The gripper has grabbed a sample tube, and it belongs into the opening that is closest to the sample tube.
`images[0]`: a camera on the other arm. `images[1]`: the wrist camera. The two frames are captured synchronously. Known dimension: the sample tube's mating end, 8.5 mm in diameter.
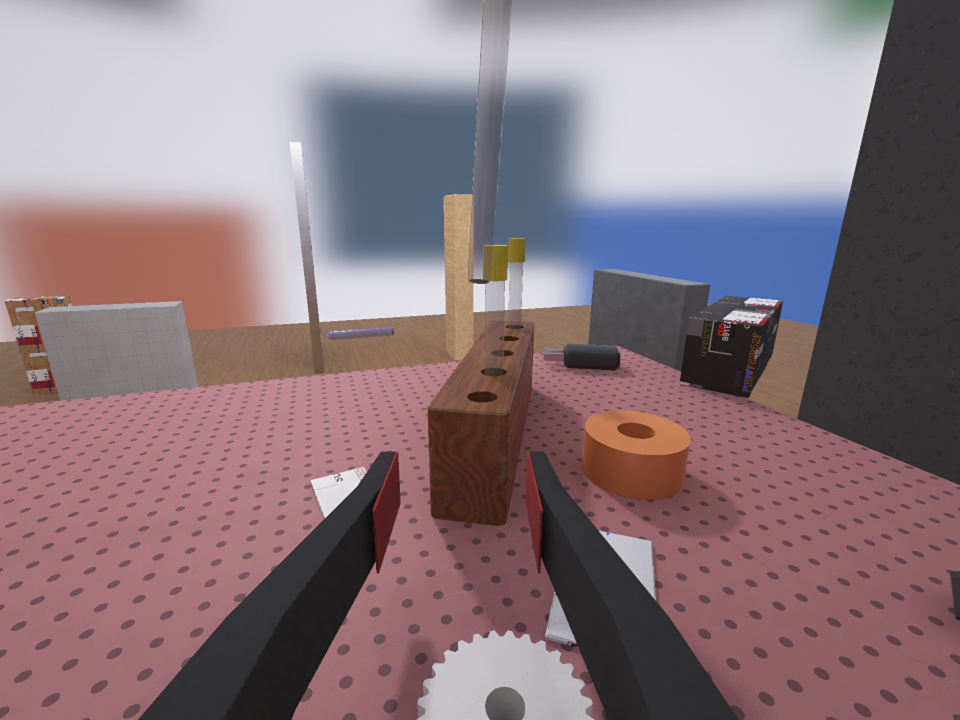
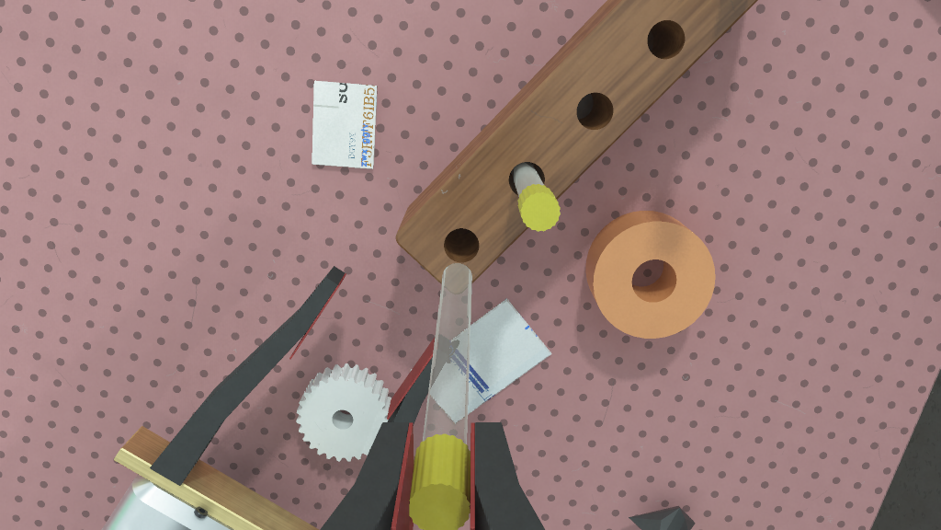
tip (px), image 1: (478, 281)
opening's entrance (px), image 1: (482, 396)
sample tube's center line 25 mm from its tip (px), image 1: (483, 210)
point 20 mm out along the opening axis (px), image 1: (482, 347)
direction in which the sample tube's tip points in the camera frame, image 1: [-0.07, 0.91, 0.40]
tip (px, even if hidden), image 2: (457, 275)
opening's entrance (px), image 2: (461, 245)
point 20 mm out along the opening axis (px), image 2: (460, 260)
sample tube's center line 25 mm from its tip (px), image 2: (454, 313)
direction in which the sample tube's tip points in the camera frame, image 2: [0.01, -0.37, 0.93]
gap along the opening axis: 45.0 mm
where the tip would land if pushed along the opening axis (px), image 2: (459, 240)
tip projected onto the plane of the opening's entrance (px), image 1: (478, 395)
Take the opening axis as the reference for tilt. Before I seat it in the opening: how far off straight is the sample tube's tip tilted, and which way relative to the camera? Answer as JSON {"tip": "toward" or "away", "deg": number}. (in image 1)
{"tip": "away", "deg": 6.4}
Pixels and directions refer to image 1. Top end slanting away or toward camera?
toward
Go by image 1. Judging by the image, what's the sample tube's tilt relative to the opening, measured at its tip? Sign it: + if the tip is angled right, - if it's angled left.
-3.6°
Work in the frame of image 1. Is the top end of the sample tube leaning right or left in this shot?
Right.
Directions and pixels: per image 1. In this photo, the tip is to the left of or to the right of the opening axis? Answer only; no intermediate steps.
left
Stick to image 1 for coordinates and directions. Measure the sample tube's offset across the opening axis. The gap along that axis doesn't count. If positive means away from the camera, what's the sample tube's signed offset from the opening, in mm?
+1.2 mm
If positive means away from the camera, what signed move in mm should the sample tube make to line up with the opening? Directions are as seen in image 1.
-1.2 mm
